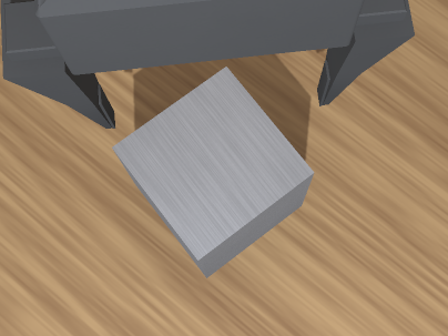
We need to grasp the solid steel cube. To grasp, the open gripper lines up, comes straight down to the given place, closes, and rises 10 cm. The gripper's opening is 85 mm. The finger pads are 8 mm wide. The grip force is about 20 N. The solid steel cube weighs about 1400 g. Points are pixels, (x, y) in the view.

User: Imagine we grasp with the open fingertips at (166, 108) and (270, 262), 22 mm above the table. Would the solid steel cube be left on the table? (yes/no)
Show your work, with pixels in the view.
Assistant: Way in: clear.
The fingers overlap it by 35 mm from their tips.
Width at the pads: 56 mm
Once gripped, the pads press on it head-on.
Weight: about 1400 g
Center of mass: (215, 179), 0 mm horizontally from the middle of where it's gripped
The pads can hold that.
Answer: no
